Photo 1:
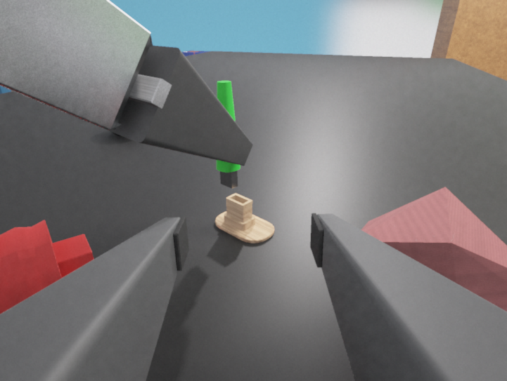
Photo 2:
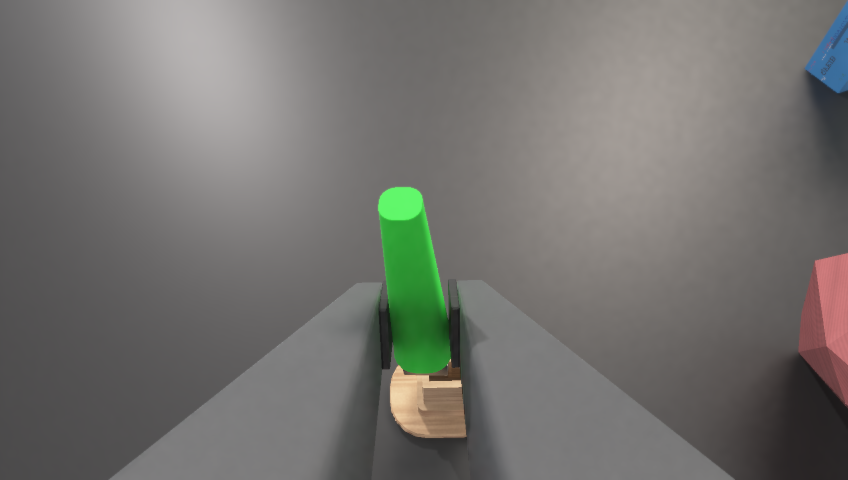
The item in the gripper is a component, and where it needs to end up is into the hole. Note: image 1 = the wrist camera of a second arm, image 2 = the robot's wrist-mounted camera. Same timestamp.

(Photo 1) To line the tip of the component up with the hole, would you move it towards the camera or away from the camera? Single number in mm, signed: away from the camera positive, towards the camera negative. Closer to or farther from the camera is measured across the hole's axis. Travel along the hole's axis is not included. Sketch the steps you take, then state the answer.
Photo 1: lower end at [229, 185], hole at [239, 199]
Photo 2: lower end at [426, 366], hole at [450, 371]
Let g be the gap along the axis, d the offset away from photo 1's camera, and s the offset to the right in photo 1
s ≈ -7.0 mm
In photo 1 it looks 10.2 mm out along the axis: 0.88 g + 0.47 d + 0.01 s = 10.2
In photo 2 it looks -7.0 mm across the axis (right is positive): -0.77 d + 0.64 s = -7.0
Solving: g = 9.9 mm, d = 3.3 mm
=> -3.3
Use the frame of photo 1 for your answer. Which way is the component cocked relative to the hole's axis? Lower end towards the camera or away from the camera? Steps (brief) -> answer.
If it were straight, the component would be seen about 64° from end-on
It's seen about 67° from end-on
Its top leans 67 - 64 = 3° away from the camera, so its lower end points towards the camera
=> towards
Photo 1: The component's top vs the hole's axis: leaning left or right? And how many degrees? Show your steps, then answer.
Lower end at [229, 185]
50 mm back along its center line: [225, 115]
If it were straight, that would be at [227, 116]
The difference has a component of 1.6 px left
At about 1.52 px/mm, that's 1.6 / 1.52 = 1.1 mm
Its top leans asin(1.1 / 50) = 1° that way, so its lower end points right
=> left, 1°
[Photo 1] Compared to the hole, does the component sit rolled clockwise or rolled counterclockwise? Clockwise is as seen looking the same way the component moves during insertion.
clockwise
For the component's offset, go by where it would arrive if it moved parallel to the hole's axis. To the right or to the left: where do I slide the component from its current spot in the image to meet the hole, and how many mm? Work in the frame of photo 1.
To the right, 7.0 mm
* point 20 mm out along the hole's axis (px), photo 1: [238, 174]
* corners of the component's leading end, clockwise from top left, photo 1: [221, 184], [226, 182], [237, 186], [231, 188]
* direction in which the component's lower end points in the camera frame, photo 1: [0.02, 0.91, 0.40]
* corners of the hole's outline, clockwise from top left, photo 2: [428, 362], [471, 361], [472, 380], [429, 381]
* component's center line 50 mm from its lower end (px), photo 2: [410, 268]
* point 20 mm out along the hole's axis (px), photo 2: [452, 342]
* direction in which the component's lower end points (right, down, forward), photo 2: [0.07, 0.61, 0.79]
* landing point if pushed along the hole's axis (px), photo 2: [427, 380]
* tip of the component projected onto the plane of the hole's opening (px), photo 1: [229, 197]
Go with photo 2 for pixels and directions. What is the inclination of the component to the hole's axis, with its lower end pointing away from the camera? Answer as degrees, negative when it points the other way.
-1
